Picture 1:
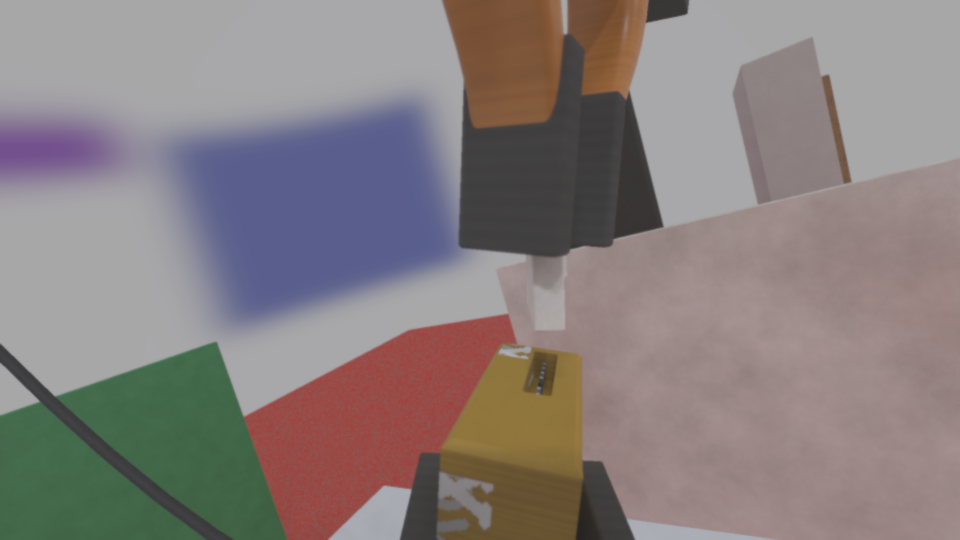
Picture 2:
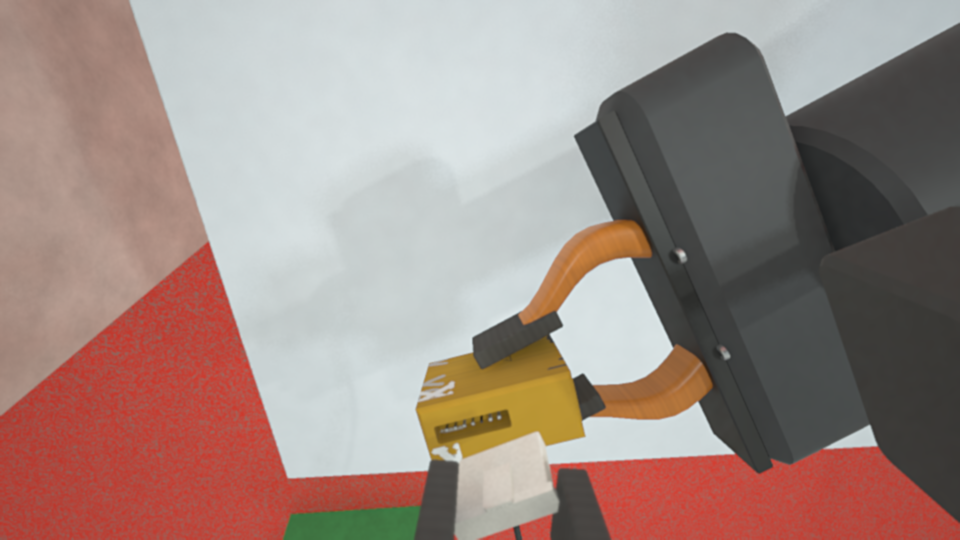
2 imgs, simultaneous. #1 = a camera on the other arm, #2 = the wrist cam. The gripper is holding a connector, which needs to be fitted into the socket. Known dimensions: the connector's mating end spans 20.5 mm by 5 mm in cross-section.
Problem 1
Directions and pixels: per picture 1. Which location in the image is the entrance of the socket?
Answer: [541, 370]
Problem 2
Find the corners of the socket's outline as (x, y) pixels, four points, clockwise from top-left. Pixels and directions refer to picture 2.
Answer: [433, 427], [507, 408], [512, 426], [438, 444]
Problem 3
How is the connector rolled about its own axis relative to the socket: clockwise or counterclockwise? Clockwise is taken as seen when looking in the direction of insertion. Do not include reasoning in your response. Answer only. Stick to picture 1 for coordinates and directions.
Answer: counterclockwise
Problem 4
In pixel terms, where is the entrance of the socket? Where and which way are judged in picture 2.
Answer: [472, 426]
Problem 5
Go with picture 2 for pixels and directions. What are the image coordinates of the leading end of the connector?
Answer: [502, 453]
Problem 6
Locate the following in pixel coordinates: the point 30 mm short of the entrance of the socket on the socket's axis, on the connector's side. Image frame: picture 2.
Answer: [471, 512]
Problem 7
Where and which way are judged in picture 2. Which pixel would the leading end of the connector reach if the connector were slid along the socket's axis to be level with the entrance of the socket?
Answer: [498, 421]
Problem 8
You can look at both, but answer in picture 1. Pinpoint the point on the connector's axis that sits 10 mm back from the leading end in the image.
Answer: [542, 264]
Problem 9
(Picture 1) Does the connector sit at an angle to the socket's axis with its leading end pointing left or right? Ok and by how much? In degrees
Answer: 7 degrees right
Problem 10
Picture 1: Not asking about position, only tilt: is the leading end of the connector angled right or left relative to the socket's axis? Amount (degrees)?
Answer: 7 degrees right
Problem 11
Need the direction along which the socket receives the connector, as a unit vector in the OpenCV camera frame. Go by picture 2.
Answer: [-0.02, -0.17, 0.99]
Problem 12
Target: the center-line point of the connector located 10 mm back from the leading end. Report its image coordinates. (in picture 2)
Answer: [504, 488]
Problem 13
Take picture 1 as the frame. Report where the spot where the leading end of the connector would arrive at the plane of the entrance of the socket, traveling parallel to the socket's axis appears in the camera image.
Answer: [537, 386]
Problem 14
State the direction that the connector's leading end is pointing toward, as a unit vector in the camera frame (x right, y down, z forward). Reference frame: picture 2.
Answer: [0.00, -0.30, 0.95]
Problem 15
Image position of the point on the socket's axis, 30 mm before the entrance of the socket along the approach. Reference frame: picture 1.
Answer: [555, 229]
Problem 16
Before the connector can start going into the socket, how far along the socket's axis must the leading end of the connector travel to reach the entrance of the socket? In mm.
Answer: 14 mm
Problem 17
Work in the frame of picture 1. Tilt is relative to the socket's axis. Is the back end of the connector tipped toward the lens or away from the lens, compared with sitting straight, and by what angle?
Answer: Away from the lens, 3°
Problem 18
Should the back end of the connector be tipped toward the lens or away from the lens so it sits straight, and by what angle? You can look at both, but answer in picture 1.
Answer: Toward the lens, 3°
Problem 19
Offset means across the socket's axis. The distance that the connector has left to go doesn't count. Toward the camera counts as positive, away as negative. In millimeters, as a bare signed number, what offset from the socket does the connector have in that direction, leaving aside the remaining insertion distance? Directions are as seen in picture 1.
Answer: 7
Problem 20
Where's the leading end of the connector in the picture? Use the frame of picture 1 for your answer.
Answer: [544, 317]
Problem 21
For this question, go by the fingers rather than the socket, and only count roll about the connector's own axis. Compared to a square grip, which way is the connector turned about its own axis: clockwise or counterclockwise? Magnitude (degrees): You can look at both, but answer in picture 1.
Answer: 29 degrees counterclockwise
